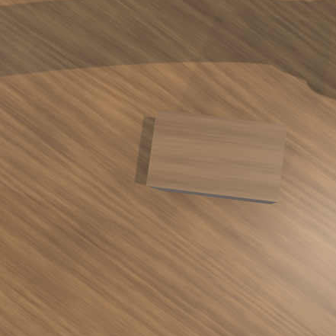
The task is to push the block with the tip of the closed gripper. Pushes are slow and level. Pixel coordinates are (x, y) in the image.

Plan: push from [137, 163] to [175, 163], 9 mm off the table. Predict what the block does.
It slides along with almost no turn.
